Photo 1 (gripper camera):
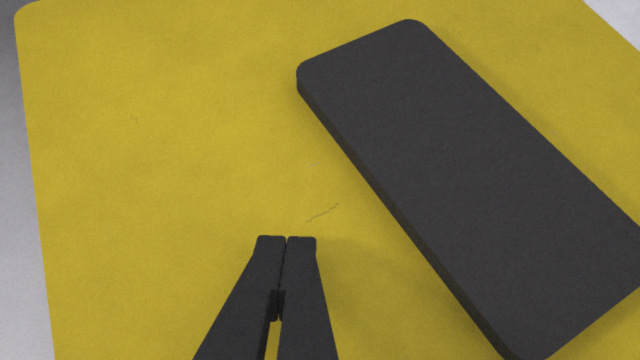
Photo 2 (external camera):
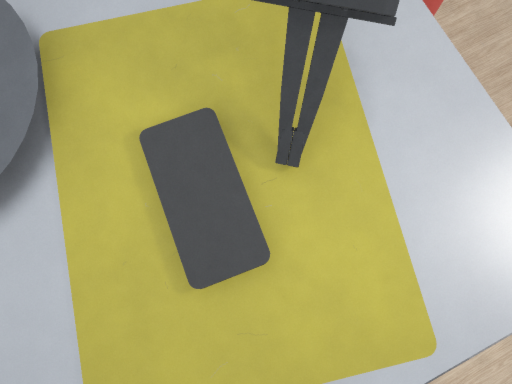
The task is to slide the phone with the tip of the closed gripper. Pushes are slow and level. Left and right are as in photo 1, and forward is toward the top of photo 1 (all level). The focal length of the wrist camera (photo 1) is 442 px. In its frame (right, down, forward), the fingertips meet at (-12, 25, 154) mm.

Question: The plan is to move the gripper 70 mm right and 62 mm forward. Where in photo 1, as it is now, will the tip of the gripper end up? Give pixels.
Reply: (457, 114)

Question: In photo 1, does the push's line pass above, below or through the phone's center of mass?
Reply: Above it

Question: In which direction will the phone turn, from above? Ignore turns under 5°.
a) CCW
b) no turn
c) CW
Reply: c

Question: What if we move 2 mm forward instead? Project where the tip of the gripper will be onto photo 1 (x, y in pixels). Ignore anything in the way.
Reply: (287, 245)

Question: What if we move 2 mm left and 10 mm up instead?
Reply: (278, 239)
